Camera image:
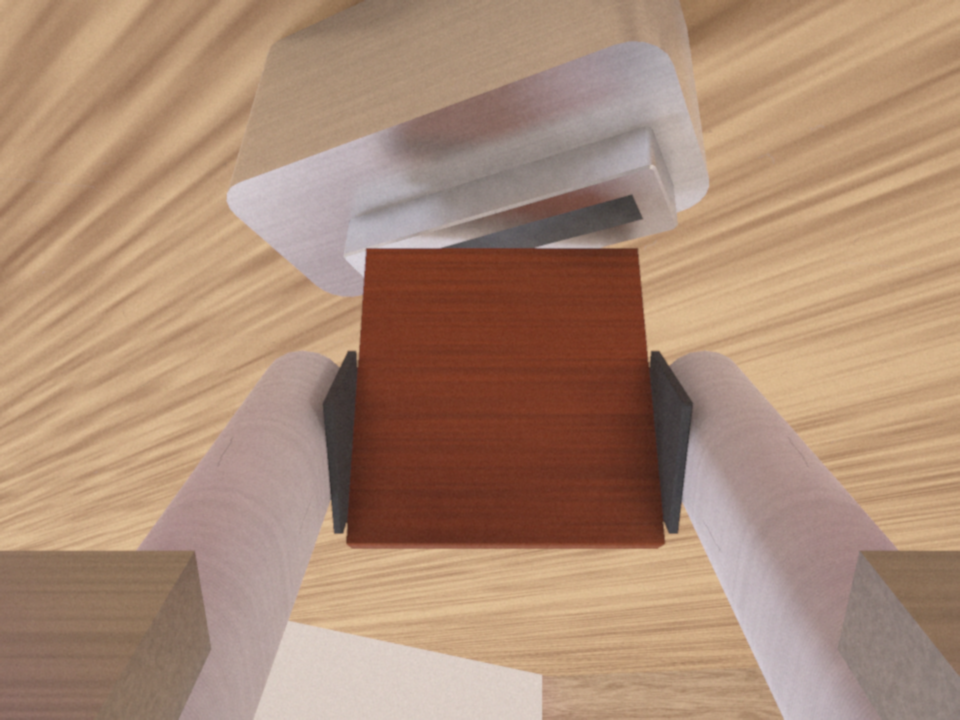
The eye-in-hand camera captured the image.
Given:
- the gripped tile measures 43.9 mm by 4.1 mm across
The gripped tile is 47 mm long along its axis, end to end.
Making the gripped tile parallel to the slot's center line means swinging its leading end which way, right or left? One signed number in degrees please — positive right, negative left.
3
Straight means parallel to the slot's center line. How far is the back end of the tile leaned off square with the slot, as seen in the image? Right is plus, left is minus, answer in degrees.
3°
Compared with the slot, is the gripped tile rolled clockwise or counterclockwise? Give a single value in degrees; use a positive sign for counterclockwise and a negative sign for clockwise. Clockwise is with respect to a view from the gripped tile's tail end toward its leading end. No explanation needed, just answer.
-26
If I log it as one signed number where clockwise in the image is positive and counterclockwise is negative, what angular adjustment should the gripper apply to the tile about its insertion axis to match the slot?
-26°
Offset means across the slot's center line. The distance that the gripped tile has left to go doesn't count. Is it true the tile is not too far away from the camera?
Yes
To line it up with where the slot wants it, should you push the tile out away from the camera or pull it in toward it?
Push out
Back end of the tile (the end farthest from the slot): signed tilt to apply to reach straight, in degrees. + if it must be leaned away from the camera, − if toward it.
-8°
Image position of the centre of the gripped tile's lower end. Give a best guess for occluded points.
(501, 253)
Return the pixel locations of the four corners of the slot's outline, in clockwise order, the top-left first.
(377, 265), (632, 194), (643, 219), (396, 284)
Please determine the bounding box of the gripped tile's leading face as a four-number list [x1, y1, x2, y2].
[365, 247, 638, 259]
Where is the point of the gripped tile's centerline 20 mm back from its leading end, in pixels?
(503, 367)
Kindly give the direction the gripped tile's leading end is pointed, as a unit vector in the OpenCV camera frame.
[0.00, -0.93, 0.38]
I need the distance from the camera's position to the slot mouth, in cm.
12.4 cm
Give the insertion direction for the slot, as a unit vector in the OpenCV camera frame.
[0.05, -0.87, 0.50]
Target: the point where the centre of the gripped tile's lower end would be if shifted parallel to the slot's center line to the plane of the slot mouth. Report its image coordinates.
(502, 238)
